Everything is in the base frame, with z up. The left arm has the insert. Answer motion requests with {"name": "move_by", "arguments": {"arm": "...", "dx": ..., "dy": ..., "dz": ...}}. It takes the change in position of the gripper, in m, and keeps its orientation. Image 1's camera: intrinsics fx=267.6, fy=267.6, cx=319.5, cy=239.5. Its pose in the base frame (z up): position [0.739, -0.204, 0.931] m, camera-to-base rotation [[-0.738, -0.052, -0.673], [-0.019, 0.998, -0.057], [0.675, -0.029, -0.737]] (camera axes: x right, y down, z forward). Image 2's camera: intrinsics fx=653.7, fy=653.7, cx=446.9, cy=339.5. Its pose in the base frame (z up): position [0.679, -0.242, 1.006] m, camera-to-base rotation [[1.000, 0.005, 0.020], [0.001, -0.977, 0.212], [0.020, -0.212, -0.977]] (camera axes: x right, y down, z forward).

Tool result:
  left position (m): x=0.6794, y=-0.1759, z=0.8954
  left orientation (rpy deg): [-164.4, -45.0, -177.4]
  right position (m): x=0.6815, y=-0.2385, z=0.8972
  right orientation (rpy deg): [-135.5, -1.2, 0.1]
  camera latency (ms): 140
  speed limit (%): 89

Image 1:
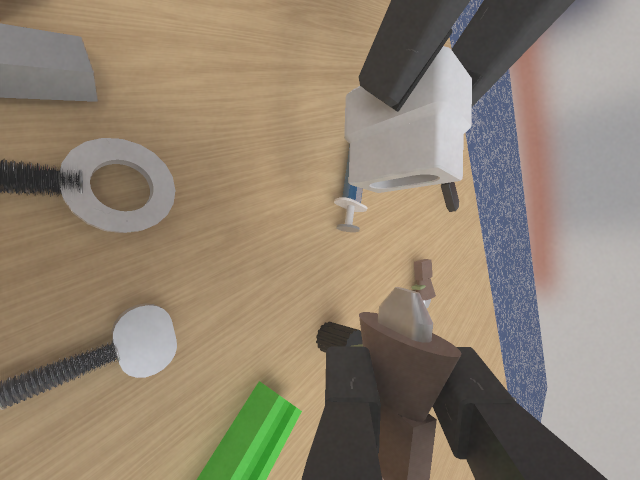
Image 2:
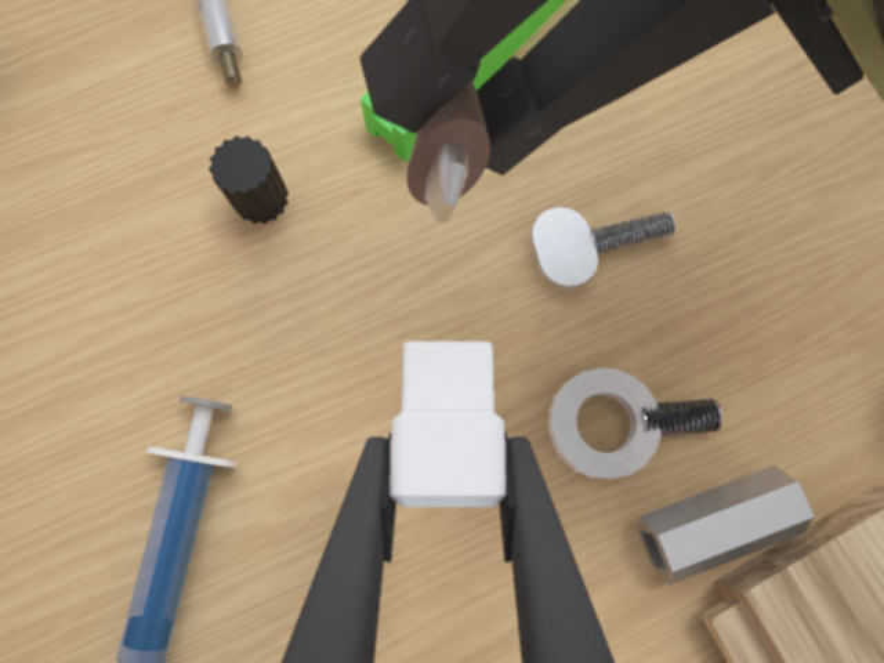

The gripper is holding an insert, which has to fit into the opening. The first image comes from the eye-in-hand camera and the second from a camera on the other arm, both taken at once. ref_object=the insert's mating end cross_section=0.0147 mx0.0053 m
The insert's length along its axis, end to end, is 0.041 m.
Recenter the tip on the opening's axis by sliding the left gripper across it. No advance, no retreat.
{"name": "move_by", "arguments": {"arm": "left", "dx": 0.0005, "dy": 0.0000, "dz": -0.0017}}
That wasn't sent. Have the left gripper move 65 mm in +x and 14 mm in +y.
{"name": "move_by", "arguments": {"arm": "left", "dx": 0.0650, "dy": 0.0140, "dz": 0.0000}}
